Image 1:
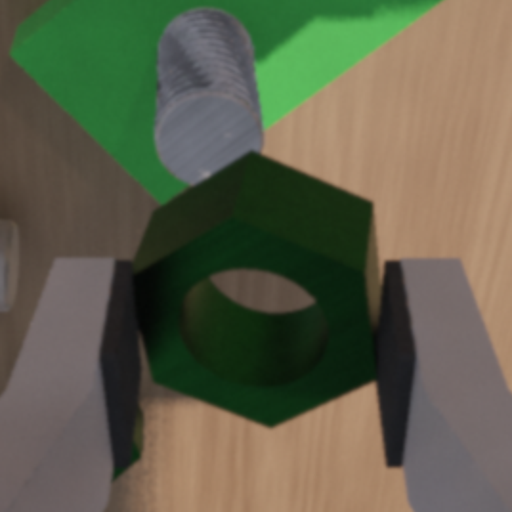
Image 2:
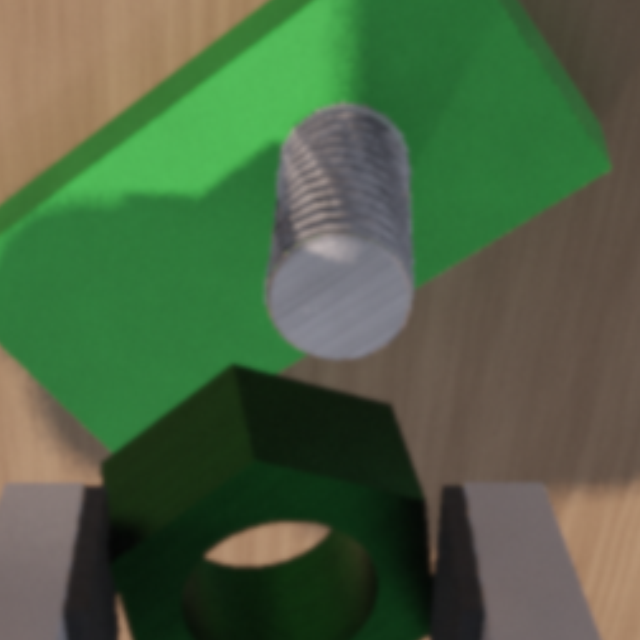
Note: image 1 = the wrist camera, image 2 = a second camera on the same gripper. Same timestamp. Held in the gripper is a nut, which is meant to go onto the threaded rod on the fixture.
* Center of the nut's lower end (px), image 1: [270, 257]
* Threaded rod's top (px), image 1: [209, 142]
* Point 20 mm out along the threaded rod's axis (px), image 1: [212, 202]
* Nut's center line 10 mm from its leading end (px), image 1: [260, 299]
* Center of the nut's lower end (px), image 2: [258, 496]
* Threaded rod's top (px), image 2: [338, 301]
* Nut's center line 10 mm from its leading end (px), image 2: [271, 555]
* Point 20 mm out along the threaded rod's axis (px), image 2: [334, 391]
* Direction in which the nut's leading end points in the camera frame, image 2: [-0.14, -0.64, 0.75]
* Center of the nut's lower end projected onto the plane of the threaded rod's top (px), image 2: [277, 309]
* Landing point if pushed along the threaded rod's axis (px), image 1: [255, 133]
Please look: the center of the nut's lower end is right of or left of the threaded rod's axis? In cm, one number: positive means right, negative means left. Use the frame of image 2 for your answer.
-0.80
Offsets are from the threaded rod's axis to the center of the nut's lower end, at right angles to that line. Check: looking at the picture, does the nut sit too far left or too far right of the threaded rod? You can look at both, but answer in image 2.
Too far left
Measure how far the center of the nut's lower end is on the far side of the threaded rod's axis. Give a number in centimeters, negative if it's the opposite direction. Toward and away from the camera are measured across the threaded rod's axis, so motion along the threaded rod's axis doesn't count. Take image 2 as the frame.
0.19
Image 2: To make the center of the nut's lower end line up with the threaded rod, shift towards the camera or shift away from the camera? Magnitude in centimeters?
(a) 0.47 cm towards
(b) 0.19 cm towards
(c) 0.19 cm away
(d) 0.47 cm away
b
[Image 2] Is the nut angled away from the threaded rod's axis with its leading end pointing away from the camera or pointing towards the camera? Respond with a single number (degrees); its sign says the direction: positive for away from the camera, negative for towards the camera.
2
